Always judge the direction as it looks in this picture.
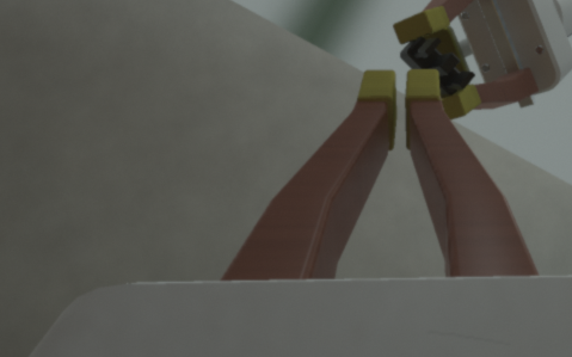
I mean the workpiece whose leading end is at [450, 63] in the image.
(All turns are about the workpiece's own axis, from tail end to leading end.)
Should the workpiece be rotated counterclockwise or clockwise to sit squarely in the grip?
clockwise

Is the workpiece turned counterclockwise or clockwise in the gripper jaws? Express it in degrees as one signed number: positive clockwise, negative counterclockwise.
-25
